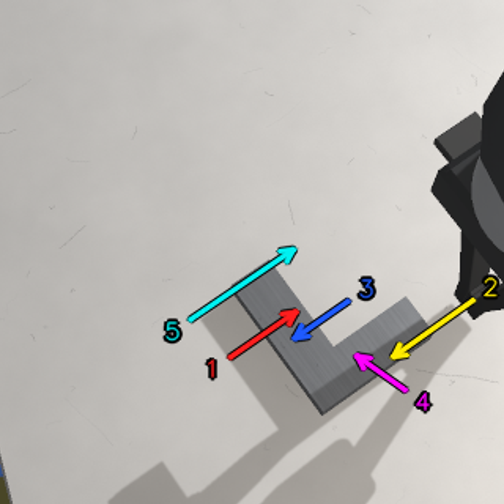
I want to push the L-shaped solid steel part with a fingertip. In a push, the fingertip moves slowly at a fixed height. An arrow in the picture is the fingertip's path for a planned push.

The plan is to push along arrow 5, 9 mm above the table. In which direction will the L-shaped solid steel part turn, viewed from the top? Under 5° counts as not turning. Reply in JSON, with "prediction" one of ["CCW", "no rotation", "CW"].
{"prediction": "CW"}
